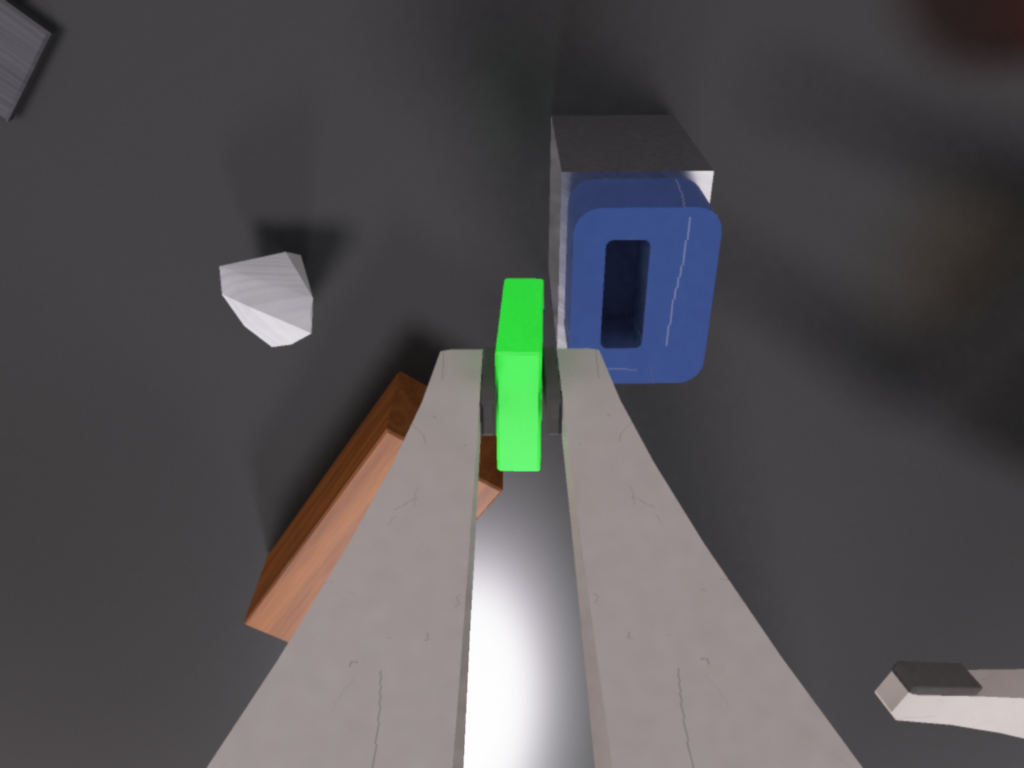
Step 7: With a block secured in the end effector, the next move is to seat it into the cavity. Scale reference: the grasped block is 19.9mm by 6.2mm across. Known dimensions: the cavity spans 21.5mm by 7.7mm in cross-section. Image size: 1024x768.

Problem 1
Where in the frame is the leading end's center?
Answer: (523, 333)
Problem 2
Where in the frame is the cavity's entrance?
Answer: (624, 296)
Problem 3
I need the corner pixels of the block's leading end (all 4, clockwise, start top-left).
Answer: (504, 277), (543, 277), (542, 385), (505, 384)
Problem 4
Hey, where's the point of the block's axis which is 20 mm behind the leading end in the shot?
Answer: (519, 400)
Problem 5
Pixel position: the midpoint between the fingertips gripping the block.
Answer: (519, 361)
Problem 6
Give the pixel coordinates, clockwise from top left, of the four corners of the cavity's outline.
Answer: (606, 240), (651, 239), (641, 348), (599, 348)
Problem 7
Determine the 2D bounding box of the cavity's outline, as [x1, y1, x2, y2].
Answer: [599, 239, 651, 348]
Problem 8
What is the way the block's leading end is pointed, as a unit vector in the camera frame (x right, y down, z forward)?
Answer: [0.04, -0.53, 0.85]
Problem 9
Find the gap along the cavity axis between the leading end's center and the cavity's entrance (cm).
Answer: 1.48 cm
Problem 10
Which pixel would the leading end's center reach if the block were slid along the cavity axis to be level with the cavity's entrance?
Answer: (522, 293)
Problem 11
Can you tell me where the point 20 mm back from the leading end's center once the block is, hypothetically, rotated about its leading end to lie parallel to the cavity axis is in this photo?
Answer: (526, 400)
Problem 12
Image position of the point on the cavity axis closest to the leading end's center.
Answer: (635, 335)
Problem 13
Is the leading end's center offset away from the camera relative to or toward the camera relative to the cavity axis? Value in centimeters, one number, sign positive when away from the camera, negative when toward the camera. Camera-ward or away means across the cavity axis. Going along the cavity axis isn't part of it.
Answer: -0.38
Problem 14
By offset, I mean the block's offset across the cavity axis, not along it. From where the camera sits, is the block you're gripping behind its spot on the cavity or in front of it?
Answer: In front
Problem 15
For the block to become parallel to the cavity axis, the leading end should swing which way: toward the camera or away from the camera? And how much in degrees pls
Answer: toward, 1°
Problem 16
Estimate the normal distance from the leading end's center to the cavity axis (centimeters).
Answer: 1.83 cm
